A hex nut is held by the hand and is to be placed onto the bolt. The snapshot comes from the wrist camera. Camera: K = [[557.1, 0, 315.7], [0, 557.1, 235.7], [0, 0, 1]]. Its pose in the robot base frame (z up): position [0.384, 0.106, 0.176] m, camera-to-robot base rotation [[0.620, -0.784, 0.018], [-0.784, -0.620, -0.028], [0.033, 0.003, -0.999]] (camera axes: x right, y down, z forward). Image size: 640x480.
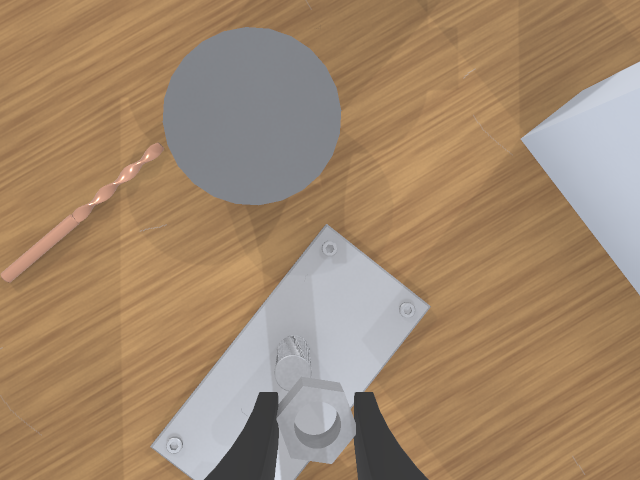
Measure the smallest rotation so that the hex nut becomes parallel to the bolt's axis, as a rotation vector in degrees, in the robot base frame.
[-2, -2, 0]

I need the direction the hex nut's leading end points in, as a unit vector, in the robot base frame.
[-0.03, 0.04, -1.00]

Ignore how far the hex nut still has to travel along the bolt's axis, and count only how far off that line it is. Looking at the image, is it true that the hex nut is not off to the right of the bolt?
No

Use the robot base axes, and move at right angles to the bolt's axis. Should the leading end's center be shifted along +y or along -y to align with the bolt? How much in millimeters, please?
+y, 7.9 mm

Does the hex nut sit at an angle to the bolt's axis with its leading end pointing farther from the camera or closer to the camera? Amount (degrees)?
0 deg

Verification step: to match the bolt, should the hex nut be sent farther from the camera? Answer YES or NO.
NO
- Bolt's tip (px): (292,373)
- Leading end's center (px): (314,412)
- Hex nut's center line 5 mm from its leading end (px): (316,419)
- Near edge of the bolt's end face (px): (292,355)
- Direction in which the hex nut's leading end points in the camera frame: [-0.08, 0.00, 1.00]
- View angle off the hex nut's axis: 18 deg
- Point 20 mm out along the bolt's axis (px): (292,396)

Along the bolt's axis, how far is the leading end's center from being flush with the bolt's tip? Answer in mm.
Unclear from nearly end-on: probably 5 to 21 mm. A side view would settle it.
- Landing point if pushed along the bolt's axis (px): (313,397)
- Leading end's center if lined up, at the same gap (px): (292,387)
